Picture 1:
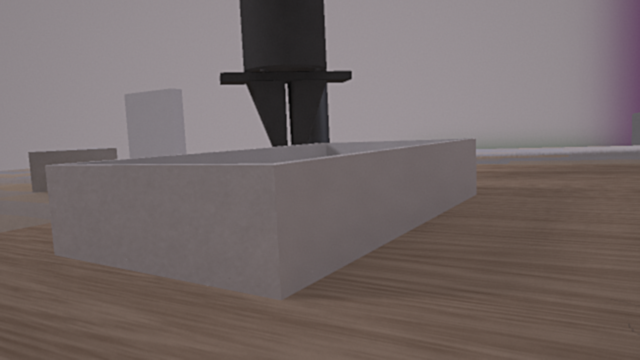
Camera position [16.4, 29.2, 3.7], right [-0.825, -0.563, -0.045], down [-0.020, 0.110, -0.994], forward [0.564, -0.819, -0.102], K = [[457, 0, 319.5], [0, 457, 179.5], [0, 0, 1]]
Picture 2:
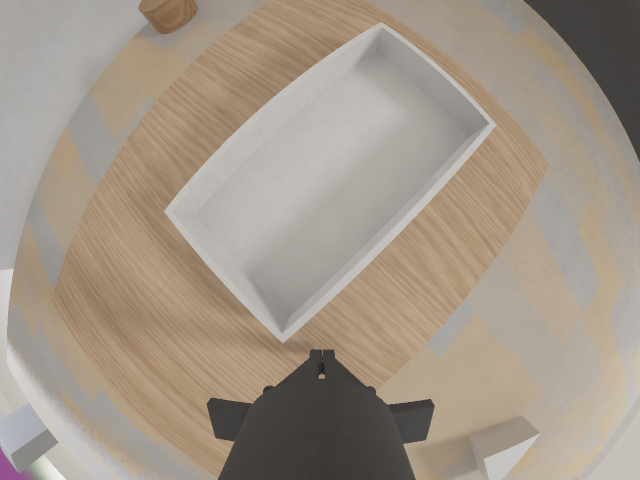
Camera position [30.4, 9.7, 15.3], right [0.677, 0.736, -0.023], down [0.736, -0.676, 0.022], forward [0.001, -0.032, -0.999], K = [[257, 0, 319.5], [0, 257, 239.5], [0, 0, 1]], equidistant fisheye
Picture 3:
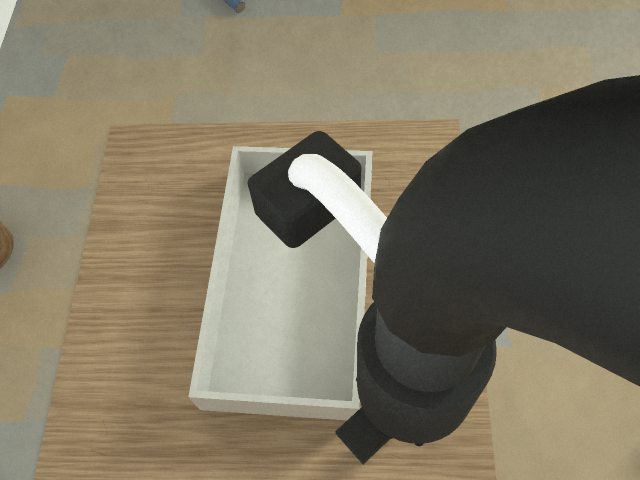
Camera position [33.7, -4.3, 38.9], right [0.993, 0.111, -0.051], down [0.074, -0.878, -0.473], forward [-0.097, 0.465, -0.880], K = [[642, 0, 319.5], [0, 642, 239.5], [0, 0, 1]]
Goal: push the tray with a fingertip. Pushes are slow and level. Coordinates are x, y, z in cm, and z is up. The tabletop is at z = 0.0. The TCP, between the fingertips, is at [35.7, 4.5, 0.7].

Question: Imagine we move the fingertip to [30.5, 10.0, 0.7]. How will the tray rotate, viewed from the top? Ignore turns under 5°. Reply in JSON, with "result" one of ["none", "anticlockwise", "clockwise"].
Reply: {"result": "clockwise"}
